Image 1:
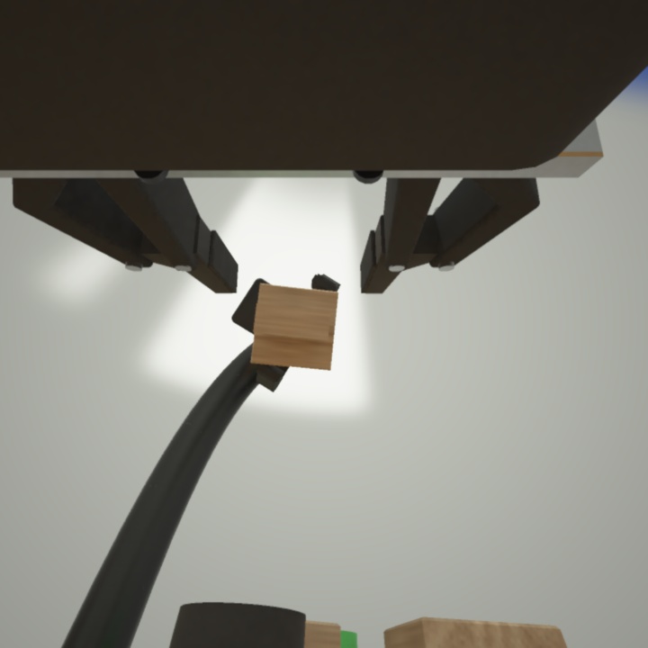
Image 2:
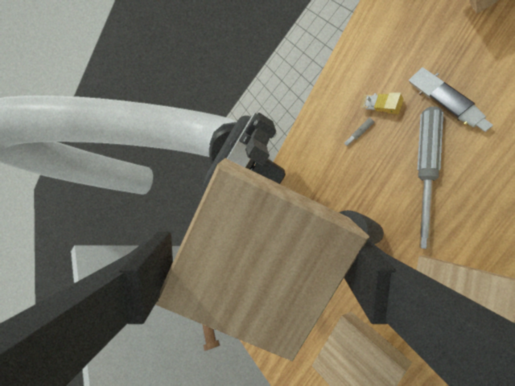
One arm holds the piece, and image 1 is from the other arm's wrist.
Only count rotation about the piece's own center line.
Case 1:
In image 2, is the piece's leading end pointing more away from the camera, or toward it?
away
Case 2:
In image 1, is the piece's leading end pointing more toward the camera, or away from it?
toward
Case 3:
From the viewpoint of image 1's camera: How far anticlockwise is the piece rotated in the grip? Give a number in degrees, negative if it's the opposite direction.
+26
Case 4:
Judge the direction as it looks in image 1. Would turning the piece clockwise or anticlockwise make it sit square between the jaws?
clockwise
